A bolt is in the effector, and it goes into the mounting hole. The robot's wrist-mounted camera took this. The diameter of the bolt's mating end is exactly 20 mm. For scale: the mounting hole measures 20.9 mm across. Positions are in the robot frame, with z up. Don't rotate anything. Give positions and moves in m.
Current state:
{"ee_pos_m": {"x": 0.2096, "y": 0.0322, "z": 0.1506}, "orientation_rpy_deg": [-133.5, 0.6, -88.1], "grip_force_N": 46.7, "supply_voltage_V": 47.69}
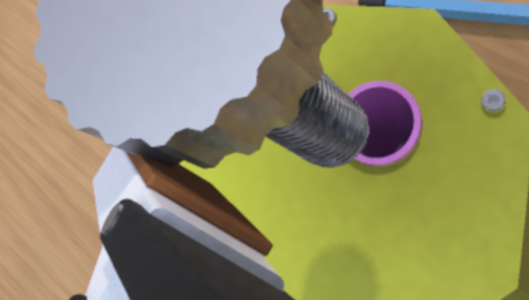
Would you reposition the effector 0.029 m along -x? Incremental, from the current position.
{"x": -0.0290, "y": 0.0000, "z": 0.0000}
